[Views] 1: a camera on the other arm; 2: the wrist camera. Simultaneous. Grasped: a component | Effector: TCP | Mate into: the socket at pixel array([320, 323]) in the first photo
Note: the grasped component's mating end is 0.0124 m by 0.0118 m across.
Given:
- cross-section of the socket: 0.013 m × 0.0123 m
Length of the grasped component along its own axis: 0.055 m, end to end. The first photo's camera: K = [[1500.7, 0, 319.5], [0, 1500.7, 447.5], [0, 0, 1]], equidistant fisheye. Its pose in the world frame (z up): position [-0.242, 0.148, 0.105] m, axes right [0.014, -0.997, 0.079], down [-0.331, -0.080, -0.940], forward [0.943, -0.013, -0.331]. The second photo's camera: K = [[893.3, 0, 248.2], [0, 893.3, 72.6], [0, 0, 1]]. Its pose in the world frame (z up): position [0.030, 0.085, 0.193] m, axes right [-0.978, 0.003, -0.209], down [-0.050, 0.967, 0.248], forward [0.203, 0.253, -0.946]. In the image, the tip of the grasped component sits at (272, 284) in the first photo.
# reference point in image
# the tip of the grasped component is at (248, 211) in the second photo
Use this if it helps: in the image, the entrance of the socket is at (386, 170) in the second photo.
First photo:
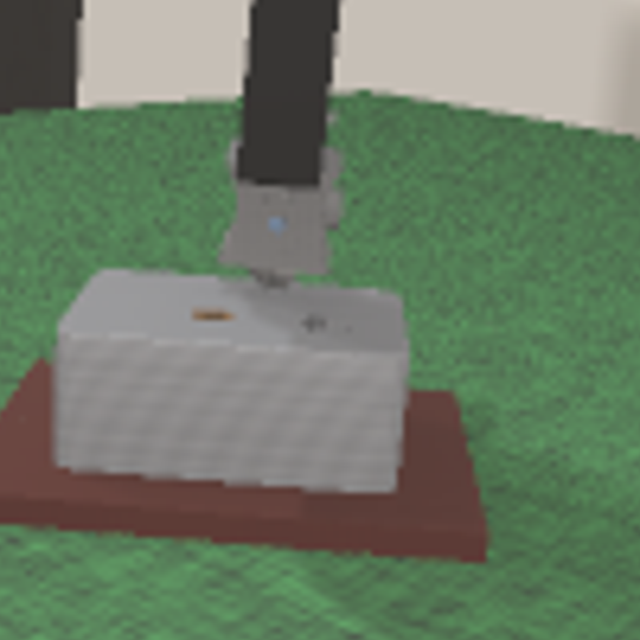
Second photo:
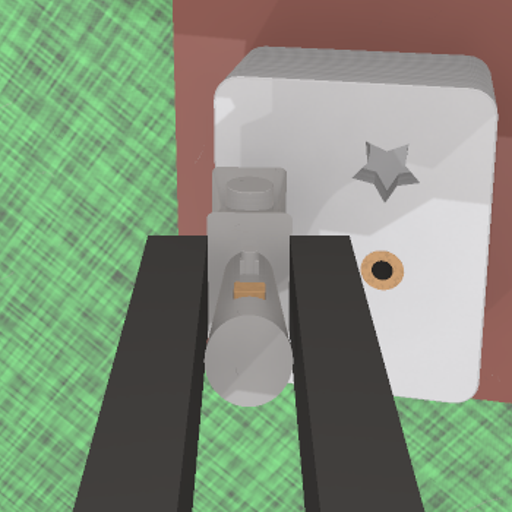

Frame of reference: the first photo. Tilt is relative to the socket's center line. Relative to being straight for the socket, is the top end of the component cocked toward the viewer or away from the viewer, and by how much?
Toward the viewer, 12°
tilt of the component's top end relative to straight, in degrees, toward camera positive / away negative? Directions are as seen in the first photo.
+12°
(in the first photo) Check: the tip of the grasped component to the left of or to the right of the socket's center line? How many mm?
Left, 10.2 mm
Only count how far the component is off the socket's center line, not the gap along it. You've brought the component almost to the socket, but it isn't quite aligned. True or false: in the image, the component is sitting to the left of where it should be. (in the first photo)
True
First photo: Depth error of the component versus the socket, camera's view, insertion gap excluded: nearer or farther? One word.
farther
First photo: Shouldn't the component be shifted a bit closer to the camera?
Yes
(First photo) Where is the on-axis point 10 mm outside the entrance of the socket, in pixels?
(324, 273)
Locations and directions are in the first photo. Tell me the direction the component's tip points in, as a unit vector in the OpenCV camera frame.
[-0.10, 0.85, 0.52]
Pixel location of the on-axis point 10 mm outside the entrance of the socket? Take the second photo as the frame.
(382, 189)
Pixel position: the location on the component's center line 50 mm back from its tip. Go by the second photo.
(248, 343)
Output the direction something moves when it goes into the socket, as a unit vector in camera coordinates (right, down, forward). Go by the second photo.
[0.21, -0.25, 0.95]
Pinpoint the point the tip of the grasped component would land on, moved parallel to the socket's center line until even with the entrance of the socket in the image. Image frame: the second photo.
(249, 210)
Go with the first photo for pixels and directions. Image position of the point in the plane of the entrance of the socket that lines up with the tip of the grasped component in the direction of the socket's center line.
(272, 288)
